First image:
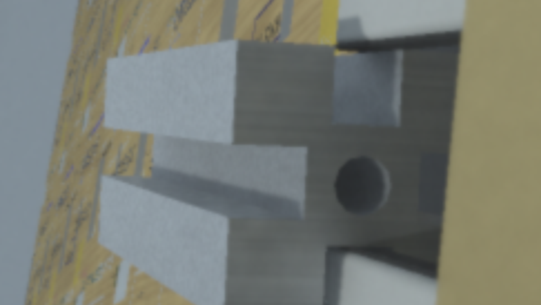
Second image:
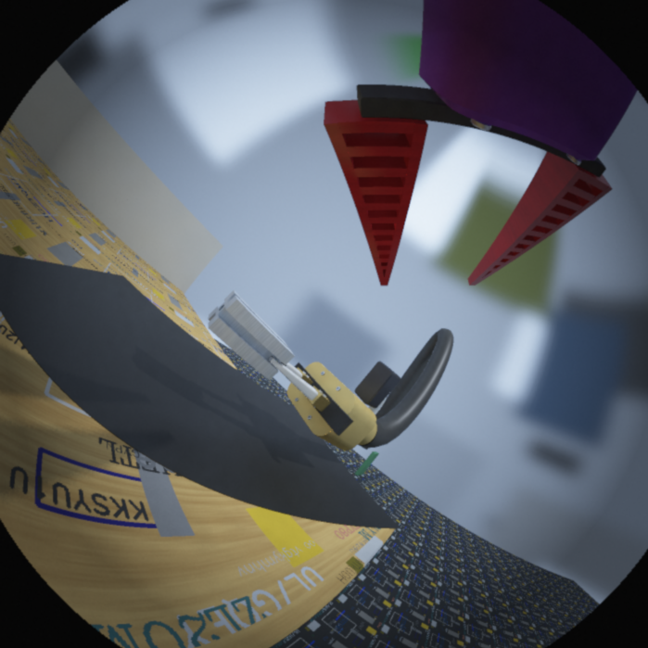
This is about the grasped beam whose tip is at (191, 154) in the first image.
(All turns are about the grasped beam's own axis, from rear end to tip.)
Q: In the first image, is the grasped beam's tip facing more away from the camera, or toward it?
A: away
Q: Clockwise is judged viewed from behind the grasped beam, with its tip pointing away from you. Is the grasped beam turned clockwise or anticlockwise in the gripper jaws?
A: anticlockwise
